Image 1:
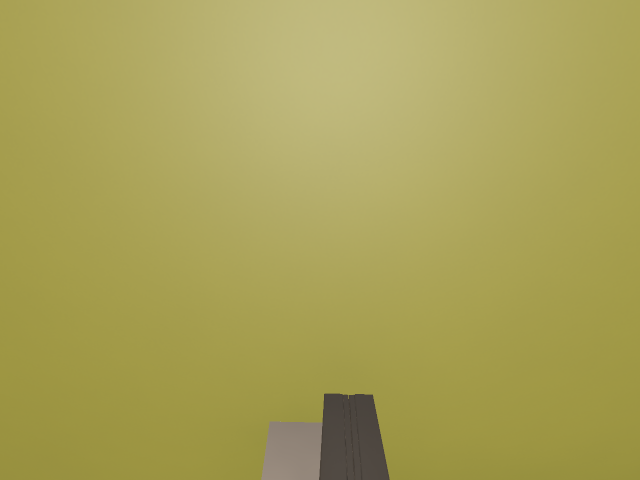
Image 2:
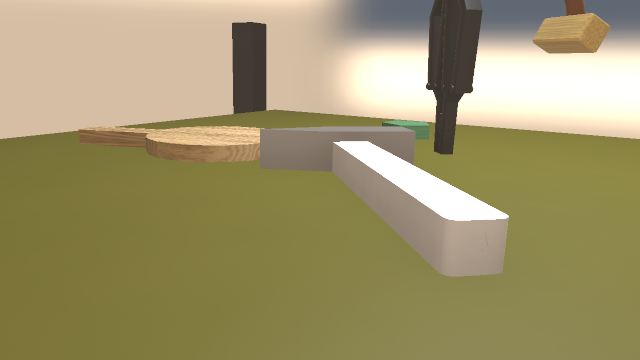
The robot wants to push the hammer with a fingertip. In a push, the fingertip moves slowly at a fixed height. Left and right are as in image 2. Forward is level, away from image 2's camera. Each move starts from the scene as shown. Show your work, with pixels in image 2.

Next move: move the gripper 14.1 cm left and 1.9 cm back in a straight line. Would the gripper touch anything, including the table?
Path of the gripper's tip: (443, 152) to (264, 152)
Height above the table: 1.3 cm to 1.3 cm
After 2.2 cm, a finger hits the hammer at (410, 152).
Answer: Yes

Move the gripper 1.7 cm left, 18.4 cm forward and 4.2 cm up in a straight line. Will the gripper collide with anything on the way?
Path of the gripper's tip: (443, 152) to (392, 88)
Height above the table: 1.3 cm to 5.5 cm
Nothing is in the way.
Answer: No.

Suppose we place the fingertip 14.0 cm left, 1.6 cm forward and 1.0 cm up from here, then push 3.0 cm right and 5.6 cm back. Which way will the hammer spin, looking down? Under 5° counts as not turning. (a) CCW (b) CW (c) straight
Center of mass: (353, 151)
Path: (269, 134) to (303, 145)
Looking along the push, its line passes 4.6 cm right of the center of mass.
Pushing on the right turns it counterclockwise.
Answer: a
